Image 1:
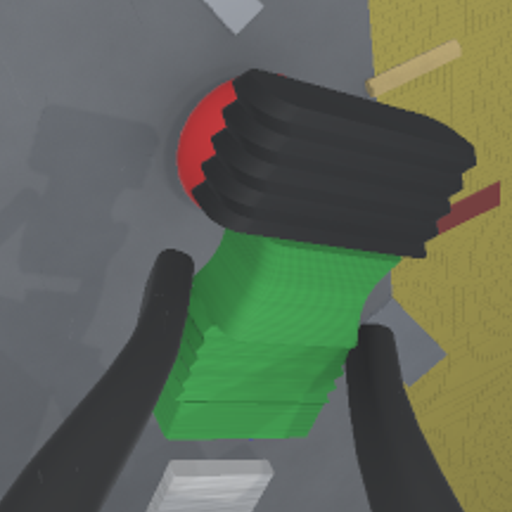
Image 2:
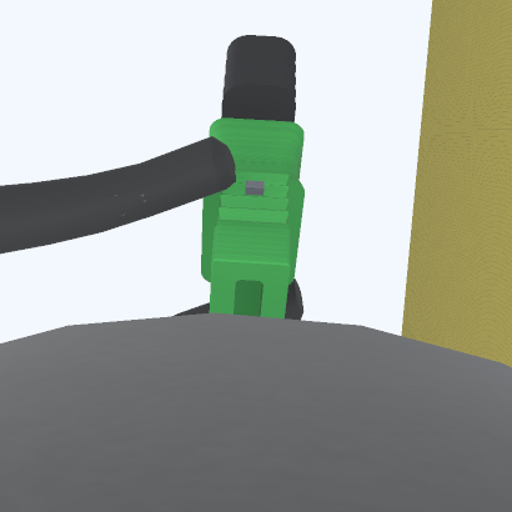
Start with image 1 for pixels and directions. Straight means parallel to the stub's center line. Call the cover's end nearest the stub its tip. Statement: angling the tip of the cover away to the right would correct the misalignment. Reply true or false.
false

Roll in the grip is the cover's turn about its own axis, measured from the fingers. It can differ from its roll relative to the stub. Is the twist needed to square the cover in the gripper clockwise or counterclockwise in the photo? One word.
clockwise

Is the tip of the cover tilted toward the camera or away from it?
toward

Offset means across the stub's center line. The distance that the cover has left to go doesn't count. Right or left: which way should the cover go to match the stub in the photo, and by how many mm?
Right, 4 mm

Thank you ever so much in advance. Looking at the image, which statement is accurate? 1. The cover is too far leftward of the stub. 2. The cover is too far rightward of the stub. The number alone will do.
1

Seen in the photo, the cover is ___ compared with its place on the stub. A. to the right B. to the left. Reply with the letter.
B

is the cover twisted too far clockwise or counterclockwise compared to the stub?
counterclockwise

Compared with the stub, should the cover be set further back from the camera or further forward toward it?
Further forward
